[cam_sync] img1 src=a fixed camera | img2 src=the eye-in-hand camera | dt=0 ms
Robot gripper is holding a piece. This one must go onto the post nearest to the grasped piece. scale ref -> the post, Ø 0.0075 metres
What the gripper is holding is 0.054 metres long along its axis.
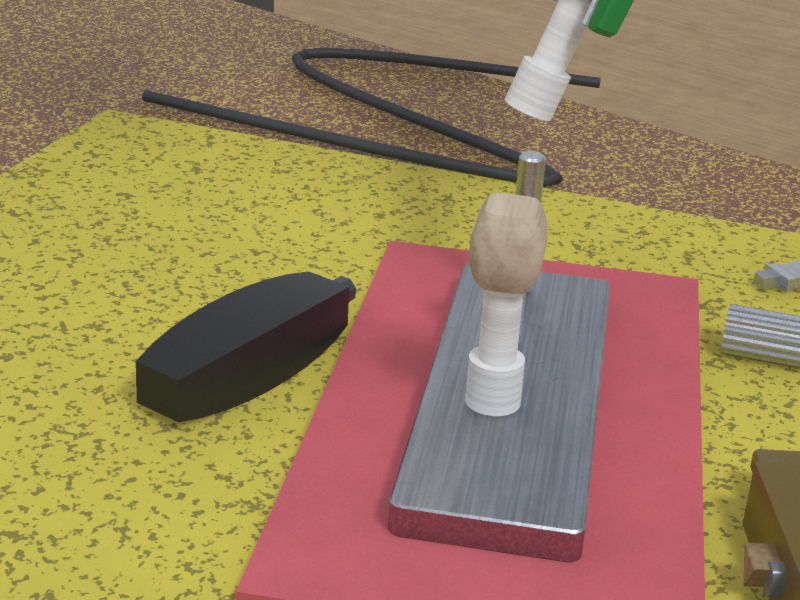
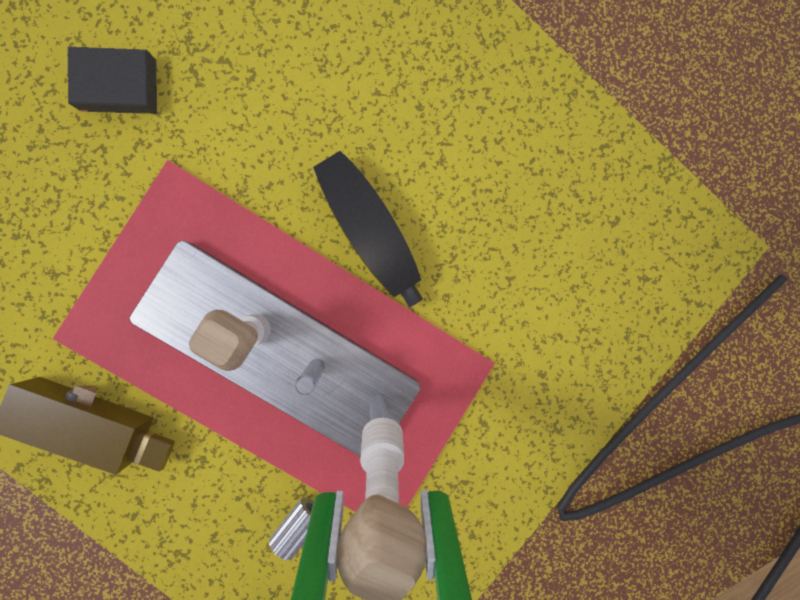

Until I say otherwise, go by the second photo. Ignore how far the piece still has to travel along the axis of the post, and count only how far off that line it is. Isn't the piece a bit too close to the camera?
Yes
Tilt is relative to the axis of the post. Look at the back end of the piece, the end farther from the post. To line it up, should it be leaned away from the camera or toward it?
Toward it
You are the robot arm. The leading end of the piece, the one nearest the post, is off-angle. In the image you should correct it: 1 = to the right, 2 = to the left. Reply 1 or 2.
2
